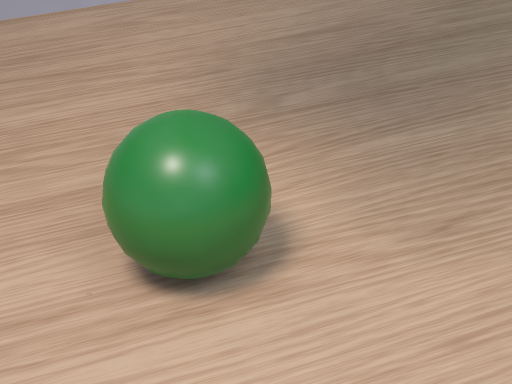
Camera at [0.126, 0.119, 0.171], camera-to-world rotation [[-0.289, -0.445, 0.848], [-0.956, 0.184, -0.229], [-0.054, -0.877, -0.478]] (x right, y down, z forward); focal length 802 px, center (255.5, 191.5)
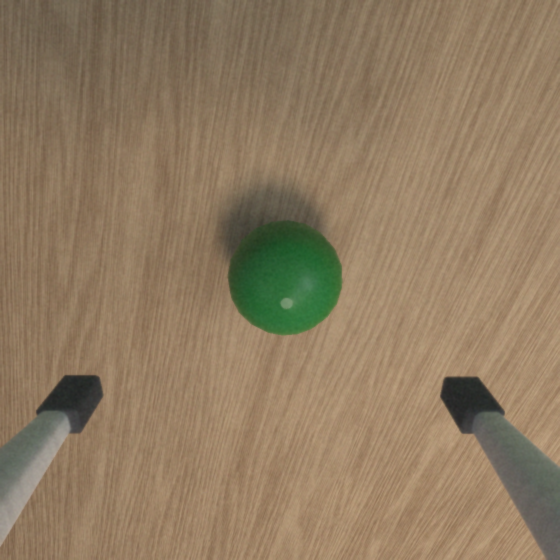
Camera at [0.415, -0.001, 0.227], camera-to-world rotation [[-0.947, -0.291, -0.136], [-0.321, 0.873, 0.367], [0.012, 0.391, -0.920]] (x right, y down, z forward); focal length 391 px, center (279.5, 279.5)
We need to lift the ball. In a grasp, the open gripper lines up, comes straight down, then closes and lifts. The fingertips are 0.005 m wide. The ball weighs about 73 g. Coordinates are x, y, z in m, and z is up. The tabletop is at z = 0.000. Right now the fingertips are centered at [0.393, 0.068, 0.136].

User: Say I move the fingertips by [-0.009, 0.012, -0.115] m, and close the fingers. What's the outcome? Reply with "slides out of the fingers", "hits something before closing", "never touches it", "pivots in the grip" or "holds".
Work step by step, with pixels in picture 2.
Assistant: Open fingertips: [197, 276] and [367, 278]
Their height above the table: 0.021 m
Way in: clear.
The fingers overlap it by 0.041 m from their tips.
Width at the pads: 0.061 m
Once gripped, the pads press on it head-on.
Weight: about 73 g
Center of mass: [285, 277], 0.004 m horizontally from the middle of where it's gripped
The pads can hold that.
Answer: holds
